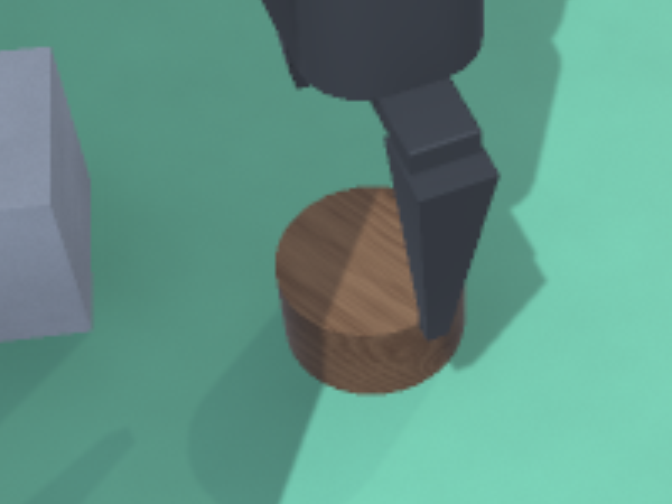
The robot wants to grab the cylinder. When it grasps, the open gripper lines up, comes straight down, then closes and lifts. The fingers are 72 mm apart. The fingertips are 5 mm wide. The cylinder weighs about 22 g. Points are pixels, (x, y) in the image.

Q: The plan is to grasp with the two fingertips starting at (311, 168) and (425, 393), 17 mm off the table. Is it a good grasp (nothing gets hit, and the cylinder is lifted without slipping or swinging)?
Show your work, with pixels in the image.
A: Way in: clear.
The fingers overlap it by 8 mm from their tips.
Width at the pads: 42 mm
Once gripped, the pads press on it head-on.
Weight: about 22 g
Center of mass: (372, 289), 1 mm horizontally from the middle of where it's gripped
The pads can hold that.
Answer: Yes.
